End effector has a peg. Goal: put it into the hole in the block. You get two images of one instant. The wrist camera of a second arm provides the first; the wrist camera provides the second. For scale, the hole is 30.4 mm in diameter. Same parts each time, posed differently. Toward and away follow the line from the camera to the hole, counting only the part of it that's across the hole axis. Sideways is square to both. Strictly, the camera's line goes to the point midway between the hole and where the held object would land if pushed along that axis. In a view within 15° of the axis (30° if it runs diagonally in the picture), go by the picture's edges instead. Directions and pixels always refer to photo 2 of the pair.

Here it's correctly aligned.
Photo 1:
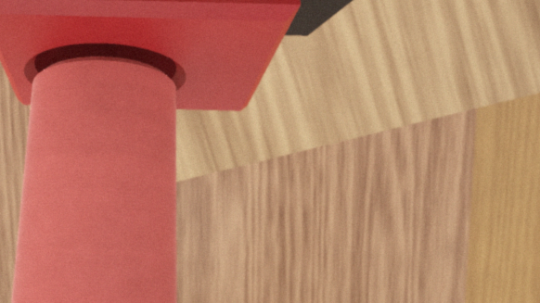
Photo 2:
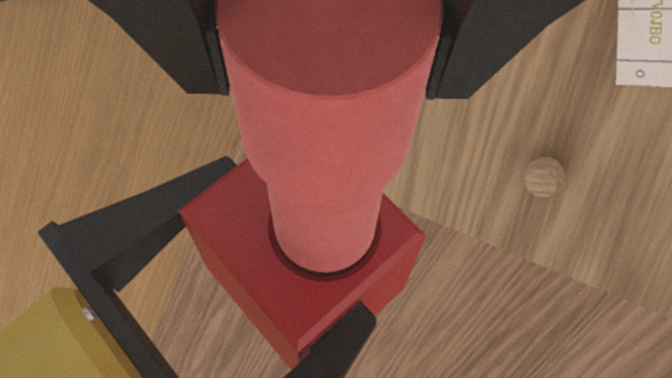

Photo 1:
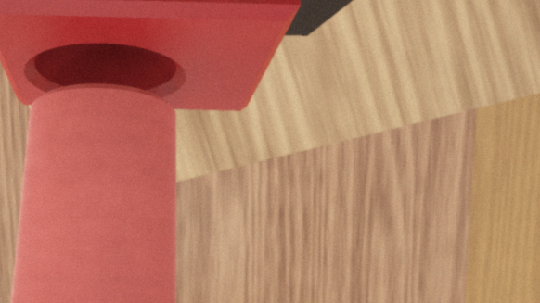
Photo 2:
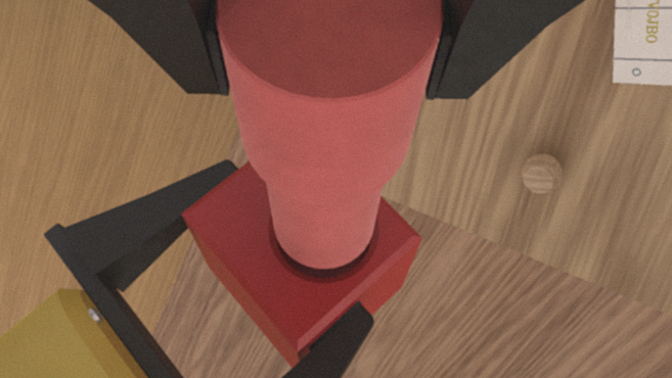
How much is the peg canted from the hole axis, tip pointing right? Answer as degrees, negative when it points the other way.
-0.2

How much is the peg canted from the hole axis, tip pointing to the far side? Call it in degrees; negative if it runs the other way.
0.0

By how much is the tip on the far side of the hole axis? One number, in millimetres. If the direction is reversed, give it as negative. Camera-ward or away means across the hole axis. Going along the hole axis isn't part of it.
0.0

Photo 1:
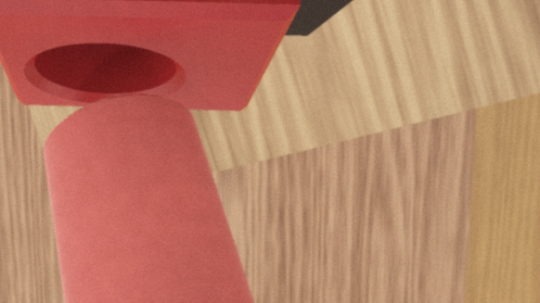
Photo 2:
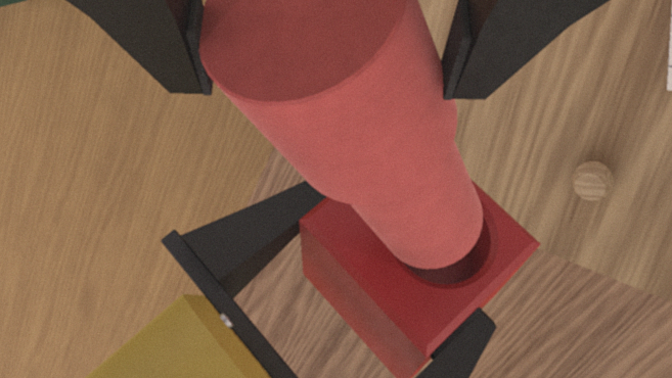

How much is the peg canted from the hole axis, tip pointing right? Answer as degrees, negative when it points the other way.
17.9

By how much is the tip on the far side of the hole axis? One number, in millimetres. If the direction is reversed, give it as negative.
-2.9
